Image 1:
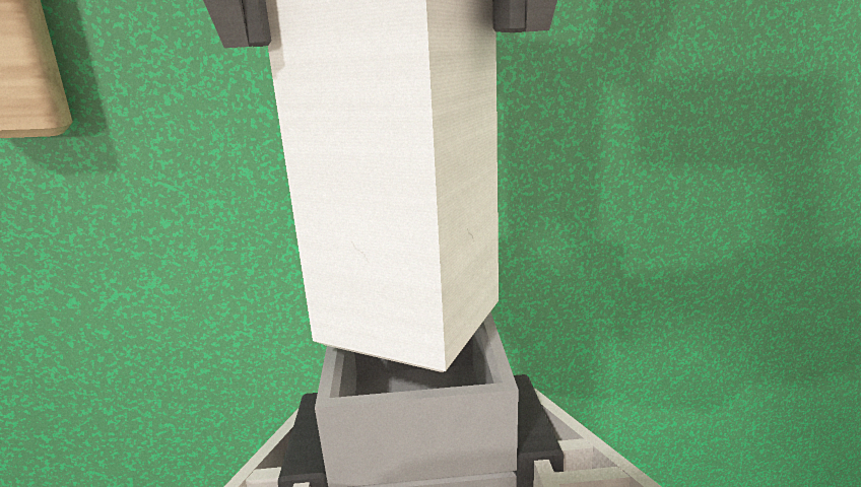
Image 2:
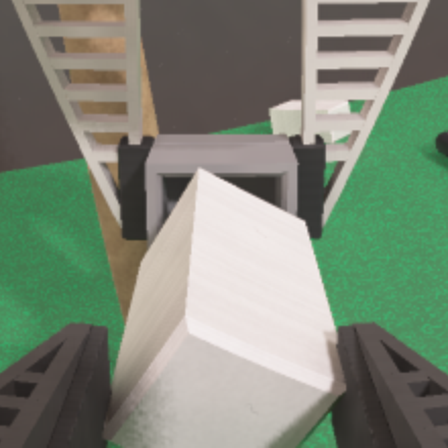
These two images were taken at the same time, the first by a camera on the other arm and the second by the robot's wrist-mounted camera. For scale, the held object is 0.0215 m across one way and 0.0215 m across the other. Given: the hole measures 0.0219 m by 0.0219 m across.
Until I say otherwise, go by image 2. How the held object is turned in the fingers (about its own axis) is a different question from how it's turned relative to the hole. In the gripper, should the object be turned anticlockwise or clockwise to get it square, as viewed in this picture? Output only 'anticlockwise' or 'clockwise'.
anticlockwise

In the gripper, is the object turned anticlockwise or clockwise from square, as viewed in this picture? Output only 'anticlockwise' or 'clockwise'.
clockwise

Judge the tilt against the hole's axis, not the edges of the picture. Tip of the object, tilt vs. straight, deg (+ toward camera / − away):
3°

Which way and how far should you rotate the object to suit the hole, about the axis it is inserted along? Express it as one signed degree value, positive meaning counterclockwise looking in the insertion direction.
+30°

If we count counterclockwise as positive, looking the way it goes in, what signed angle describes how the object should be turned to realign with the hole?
30°
